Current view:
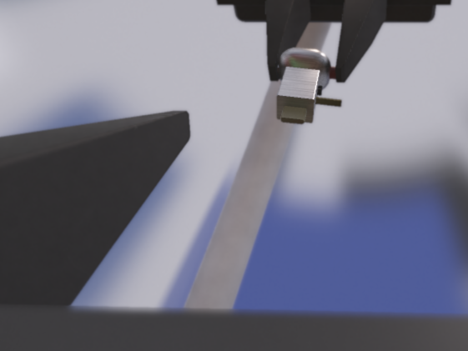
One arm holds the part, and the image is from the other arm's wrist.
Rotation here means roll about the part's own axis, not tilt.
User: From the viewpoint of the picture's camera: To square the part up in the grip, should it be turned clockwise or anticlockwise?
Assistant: Anticlockwise
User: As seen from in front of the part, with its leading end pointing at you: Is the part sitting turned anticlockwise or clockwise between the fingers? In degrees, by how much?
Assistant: Clockwise, 7.1°
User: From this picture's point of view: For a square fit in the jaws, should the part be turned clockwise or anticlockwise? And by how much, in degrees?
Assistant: Anticlockwise, 7.1°
